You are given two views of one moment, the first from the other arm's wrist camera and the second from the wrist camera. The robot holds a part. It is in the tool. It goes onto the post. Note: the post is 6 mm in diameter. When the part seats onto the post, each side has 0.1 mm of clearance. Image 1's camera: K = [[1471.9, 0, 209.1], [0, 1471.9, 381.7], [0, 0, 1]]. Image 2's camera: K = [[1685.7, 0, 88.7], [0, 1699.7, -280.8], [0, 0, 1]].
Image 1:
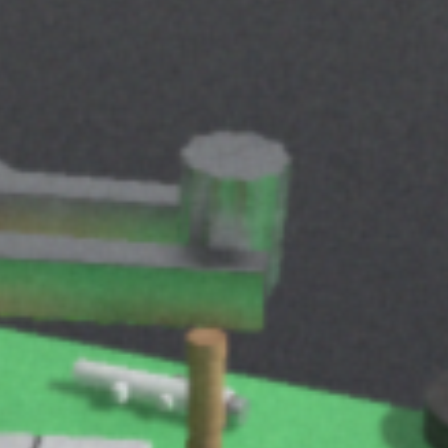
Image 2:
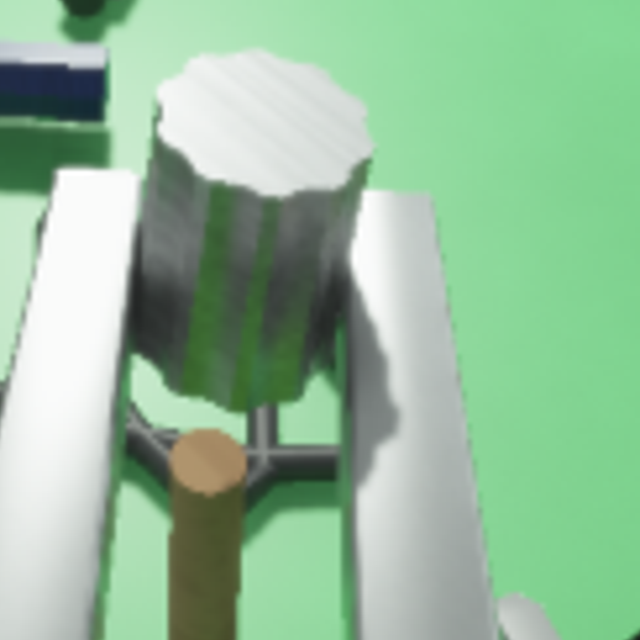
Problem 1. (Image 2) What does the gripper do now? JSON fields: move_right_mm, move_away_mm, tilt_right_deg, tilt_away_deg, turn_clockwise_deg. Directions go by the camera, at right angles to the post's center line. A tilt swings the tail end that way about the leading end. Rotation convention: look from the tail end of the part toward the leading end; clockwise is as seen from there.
{"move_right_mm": -1.3, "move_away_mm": -3.0, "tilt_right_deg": -5, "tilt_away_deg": -3, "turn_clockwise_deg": 0}
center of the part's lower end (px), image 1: [226, 276]
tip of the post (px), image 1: [206, 336]
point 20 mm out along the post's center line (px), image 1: [209, 219]
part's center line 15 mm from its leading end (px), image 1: [233, 189]
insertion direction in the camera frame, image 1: [-0.02, 0.87, 0.49]
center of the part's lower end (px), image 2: [229, 330]
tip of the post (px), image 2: [208, 459]
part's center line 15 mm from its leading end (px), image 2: [254, 179]
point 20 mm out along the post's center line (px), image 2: [214, 277]
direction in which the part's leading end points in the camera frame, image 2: [-0.09, 0.89, 0.44]
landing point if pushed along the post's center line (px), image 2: [225, 428]
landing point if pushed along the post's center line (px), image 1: [224, 341]
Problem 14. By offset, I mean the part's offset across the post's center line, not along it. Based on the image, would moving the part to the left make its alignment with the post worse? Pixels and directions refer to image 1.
No
